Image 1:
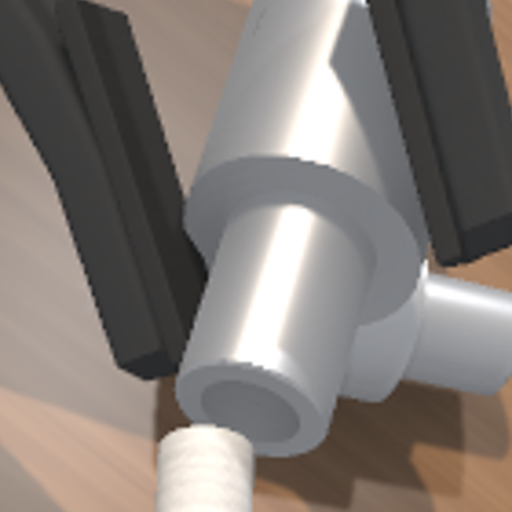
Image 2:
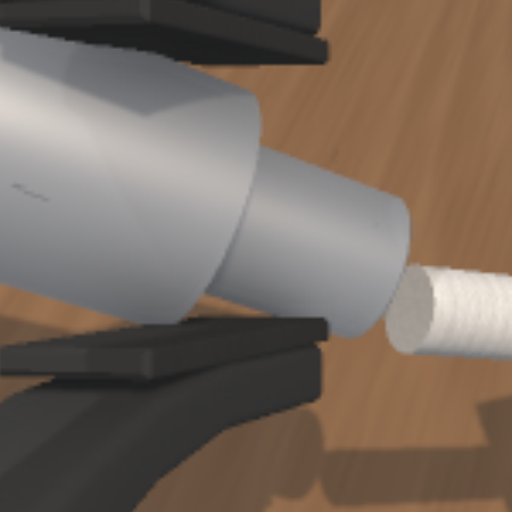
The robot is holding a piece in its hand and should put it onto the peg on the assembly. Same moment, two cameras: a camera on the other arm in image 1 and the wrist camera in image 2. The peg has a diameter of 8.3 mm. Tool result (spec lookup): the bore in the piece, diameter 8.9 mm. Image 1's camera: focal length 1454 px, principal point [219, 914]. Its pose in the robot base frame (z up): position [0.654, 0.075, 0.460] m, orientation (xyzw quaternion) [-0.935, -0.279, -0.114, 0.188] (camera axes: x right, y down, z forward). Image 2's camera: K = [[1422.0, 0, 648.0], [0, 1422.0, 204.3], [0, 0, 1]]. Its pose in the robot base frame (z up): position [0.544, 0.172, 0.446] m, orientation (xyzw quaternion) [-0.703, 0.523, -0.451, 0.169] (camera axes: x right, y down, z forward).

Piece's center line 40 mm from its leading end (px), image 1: [367, 34]
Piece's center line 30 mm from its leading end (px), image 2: [45, 154]
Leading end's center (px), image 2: [373, 267]
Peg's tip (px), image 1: [206, 451]

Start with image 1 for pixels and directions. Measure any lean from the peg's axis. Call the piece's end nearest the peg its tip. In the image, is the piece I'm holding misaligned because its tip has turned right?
No

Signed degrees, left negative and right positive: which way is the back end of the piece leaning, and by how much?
+14°
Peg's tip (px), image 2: [409, 309]
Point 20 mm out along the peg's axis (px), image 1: [214, 245]
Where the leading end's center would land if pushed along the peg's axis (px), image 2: [405, 271]
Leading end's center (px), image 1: [249, 412]

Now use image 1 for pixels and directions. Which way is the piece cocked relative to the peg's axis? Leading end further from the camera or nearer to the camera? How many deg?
Nearer, 1°
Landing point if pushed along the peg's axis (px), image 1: [248, 450]
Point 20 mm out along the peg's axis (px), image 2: [205, 290]
